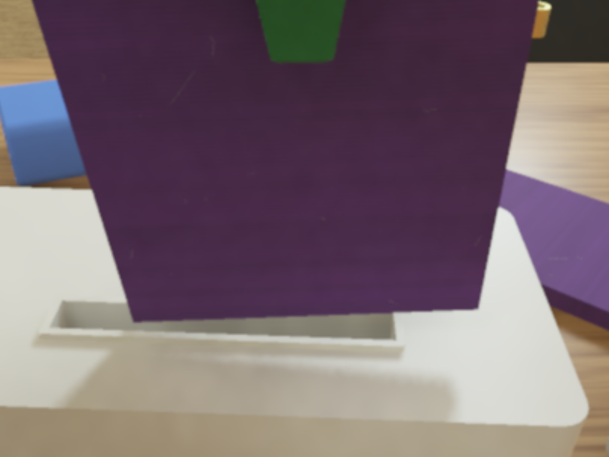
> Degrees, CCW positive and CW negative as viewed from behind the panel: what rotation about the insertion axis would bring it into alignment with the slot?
-2°
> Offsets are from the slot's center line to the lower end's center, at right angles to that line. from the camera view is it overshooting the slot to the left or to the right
to the right
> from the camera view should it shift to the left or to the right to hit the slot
to the left
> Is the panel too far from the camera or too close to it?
Too close to the camera, by 1.6 mm.
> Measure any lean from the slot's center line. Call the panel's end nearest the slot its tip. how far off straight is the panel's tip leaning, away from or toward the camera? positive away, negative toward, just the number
+7°
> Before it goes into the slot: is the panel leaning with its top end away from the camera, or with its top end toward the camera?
toward
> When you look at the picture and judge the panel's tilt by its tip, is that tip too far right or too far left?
The tip is too far right.
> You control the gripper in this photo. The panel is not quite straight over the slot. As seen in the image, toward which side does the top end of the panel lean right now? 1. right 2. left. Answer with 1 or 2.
2
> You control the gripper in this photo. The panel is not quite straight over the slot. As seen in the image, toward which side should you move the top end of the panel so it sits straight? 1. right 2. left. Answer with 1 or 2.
1
